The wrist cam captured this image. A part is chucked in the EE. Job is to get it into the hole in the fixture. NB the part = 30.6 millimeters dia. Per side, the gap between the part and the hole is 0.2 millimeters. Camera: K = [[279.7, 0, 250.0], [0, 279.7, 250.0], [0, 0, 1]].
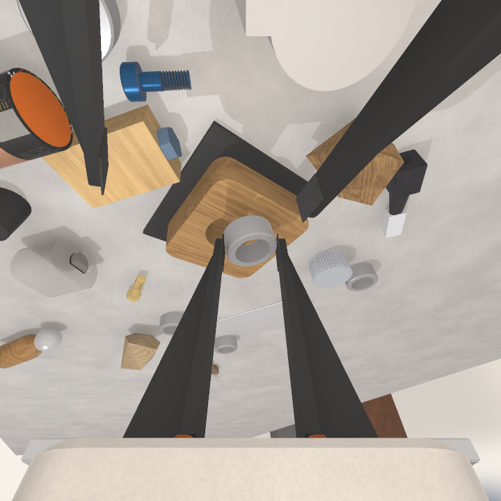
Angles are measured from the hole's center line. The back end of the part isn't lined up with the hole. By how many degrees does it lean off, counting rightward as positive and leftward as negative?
+8°
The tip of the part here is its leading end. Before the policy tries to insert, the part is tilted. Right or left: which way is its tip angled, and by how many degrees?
Left, 8 degrees
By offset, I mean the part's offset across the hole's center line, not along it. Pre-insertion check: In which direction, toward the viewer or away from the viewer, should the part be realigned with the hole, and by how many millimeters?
Away from the viewer, 6 mm
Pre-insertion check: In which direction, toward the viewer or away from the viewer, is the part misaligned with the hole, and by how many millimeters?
Toward the viewer, 6 mm
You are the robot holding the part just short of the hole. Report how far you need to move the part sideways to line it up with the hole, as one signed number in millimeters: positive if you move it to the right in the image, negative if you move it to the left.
-11 mm
